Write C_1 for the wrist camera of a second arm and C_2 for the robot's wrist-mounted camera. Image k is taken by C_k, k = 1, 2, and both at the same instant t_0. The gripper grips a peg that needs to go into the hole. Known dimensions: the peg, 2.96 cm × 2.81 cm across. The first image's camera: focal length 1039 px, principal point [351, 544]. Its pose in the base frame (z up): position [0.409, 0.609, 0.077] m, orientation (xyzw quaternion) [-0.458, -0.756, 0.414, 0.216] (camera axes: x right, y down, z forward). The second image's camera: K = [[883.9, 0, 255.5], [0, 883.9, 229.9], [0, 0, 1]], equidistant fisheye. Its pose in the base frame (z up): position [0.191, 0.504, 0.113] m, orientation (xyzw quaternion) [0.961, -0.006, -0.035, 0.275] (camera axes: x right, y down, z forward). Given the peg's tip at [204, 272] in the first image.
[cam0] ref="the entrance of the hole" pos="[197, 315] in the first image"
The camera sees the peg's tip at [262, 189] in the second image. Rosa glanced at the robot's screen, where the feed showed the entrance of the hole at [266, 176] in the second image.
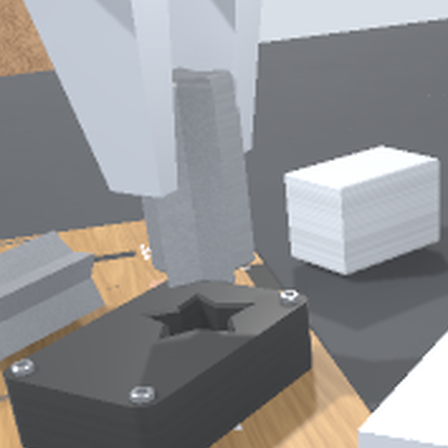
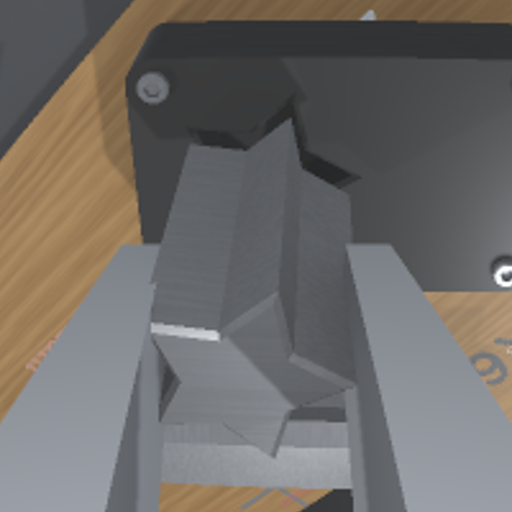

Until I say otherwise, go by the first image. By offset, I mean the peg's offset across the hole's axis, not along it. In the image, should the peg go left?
Yes
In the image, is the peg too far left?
No
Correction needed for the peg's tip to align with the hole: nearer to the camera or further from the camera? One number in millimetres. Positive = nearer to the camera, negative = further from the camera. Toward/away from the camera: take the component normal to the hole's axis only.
-3.1
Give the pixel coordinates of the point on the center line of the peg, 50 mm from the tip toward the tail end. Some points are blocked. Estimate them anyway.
[178, 83]
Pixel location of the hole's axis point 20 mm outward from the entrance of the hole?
[187, 248]
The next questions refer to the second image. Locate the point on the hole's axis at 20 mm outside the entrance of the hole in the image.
[260, 231]
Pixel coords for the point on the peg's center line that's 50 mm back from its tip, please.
[240, 377]
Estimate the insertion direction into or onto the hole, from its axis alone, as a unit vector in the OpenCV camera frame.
[0.06, -0.53, 0.85]
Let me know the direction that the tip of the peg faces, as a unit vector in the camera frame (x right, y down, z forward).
[0.06, -0.53, 0.85]
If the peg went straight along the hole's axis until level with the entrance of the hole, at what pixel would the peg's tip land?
[266, 154]
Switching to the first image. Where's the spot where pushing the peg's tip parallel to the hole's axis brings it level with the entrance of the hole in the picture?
[210, 318]
